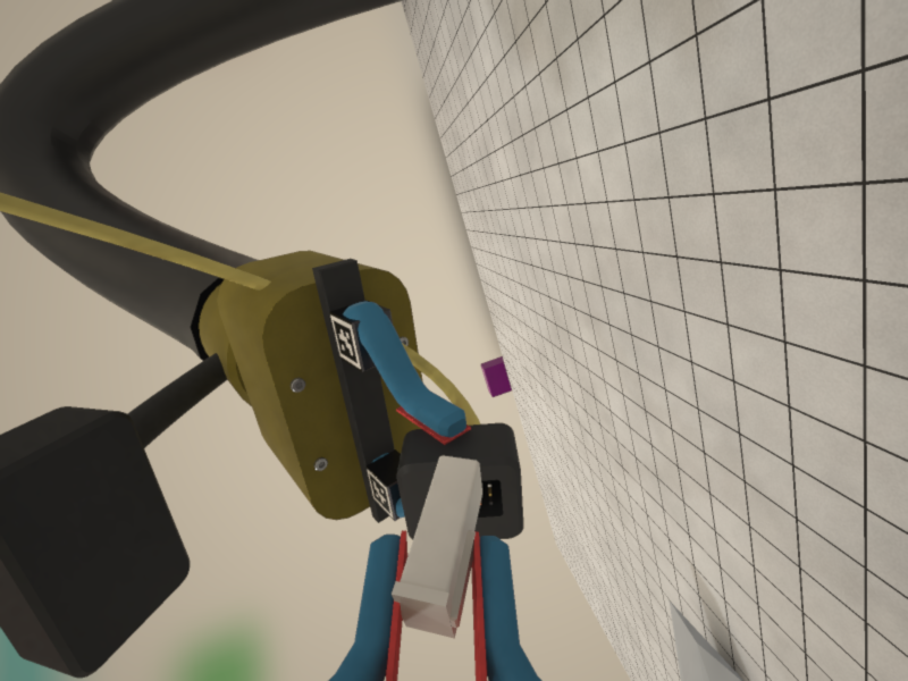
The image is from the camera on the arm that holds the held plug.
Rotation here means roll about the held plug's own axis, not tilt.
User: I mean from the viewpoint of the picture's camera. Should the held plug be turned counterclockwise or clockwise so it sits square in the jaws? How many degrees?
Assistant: Clockwise, 8°
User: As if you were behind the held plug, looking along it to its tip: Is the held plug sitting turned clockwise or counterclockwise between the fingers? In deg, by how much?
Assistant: Counterclockwise, 8°
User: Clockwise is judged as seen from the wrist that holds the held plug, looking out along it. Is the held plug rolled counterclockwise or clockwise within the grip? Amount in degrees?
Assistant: Counterclockwise, 8°
